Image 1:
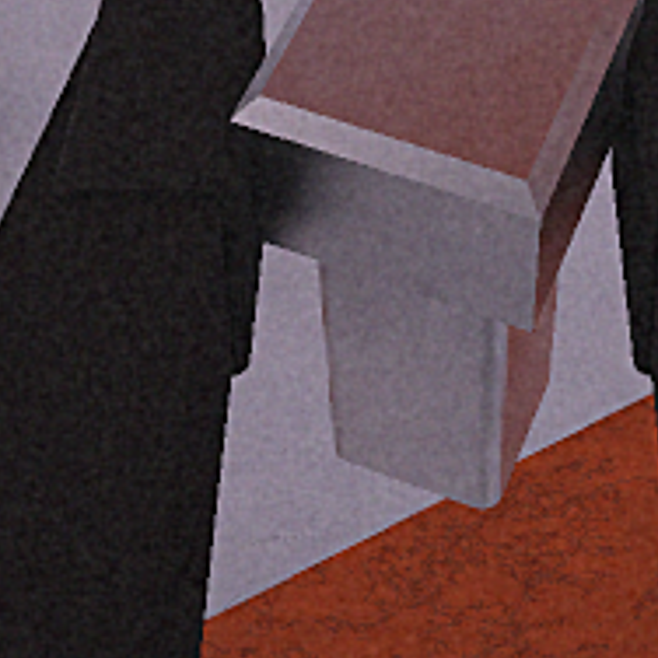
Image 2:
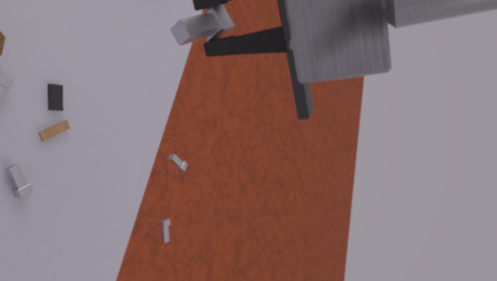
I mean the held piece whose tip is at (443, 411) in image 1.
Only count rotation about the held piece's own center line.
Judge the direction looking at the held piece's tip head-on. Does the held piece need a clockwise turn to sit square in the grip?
Yes

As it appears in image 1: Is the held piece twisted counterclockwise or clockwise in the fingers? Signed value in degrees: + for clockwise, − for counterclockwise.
21

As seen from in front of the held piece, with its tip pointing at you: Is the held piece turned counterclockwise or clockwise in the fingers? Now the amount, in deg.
Counterclockwise, 21 deg

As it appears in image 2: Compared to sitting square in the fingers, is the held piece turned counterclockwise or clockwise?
Counterclockwise
